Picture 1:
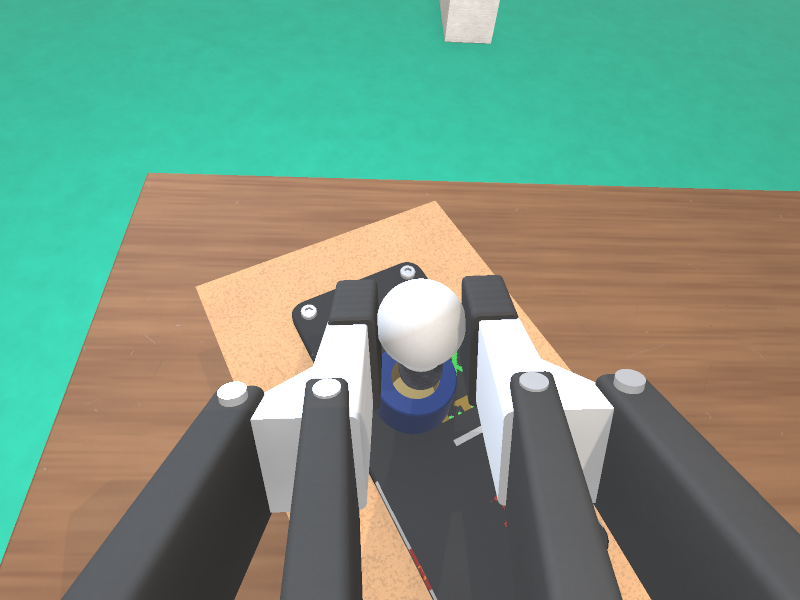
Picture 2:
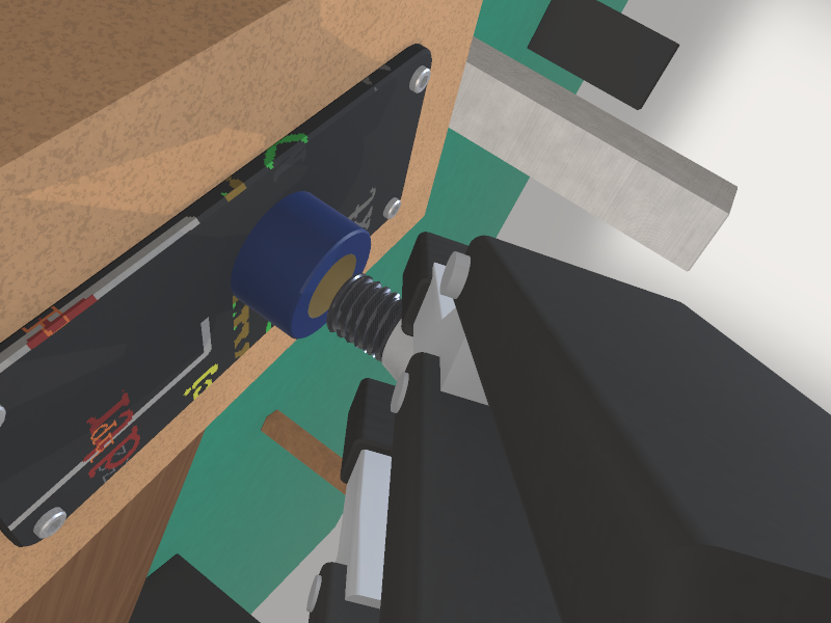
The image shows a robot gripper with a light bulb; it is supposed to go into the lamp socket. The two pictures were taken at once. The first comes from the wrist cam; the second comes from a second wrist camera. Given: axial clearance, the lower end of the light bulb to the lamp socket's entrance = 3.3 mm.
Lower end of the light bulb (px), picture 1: (420, 370)
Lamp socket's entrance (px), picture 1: (415, 376)
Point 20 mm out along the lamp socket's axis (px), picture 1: (422, 338)
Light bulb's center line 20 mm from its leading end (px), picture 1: (420, 334)
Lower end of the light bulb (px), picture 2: (345, 301)
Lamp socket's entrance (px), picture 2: (332, 286)
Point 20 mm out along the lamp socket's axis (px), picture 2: (425, 350)
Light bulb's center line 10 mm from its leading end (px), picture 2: (392, 329)
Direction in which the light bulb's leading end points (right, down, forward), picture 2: [-0.82, -0.49, 0.28]
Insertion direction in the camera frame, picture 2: [-0.81, -0.55, 0.22]
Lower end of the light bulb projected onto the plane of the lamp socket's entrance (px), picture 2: (330, 290)
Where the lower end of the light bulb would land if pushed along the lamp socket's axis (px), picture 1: (419, 376)

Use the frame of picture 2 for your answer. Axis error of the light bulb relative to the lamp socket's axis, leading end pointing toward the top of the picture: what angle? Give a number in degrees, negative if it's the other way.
-3

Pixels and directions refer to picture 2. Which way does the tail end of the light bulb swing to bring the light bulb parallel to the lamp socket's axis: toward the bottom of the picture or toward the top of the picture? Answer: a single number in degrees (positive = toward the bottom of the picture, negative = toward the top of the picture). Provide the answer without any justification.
3

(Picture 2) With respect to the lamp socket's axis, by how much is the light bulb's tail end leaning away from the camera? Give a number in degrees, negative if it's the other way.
-4

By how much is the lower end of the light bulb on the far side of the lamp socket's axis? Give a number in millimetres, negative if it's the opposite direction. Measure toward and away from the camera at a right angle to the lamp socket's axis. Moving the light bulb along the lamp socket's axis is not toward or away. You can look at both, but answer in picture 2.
0.6
